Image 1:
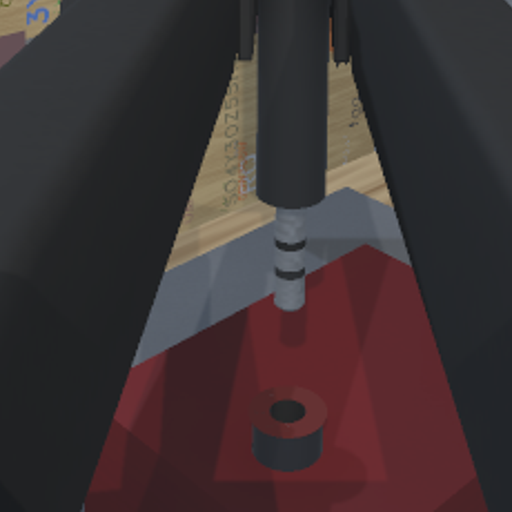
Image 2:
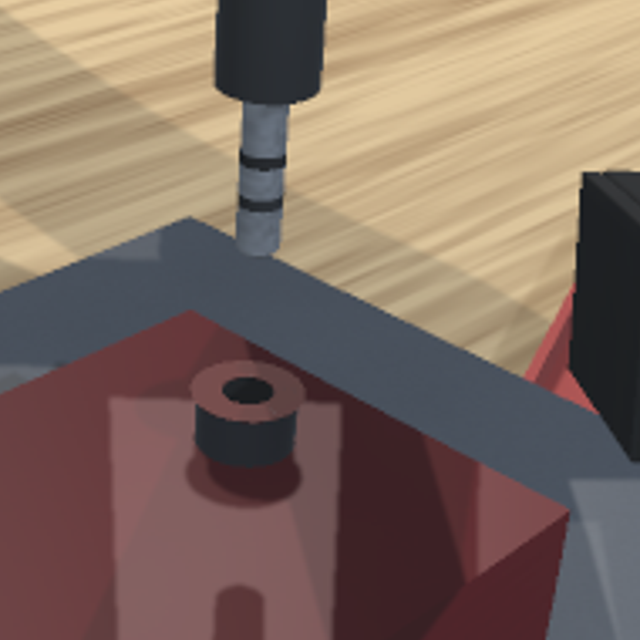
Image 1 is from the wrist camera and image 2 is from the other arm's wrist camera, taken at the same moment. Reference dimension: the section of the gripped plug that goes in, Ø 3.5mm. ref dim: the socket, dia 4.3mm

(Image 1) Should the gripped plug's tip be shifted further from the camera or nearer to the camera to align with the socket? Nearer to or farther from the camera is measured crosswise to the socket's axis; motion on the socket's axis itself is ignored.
nearer
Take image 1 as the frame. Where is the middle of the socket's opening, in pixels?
(287, 411)
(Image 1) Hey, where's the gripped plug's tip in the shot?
(289, 305)
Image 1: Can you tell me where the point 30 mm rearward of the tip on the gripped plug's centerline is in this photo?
(293, 58)
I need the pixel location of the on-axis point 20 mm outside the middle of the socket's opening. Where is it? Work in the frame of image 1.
(290, 254)
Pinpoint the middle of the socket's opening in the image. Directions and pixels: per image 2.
(247, 391)
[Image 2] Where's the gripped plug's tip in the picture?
(257, 251)
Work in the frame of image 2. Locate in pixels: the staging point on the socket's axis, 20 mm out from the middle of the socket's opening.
(261, 167)
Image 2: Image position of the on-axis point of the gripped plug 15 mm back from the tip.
(267, 71)
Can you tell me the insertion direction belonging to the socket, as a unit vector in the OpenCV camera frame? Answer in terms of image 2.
[-0.03, 0.91, 0.40]
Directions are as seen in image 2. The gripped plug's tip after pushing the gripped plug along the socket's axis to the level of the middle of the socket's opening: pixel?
(248, 395)
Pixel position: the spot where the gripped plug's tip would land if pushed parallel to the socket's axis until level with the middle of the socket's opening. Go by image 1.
(287, 407)
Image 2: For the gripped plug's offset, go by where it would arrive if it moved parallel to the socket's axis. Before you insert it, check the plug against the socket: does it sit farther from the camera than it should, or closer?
Closer
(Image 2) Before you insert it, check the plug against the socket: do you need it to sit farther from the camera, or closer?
Farther
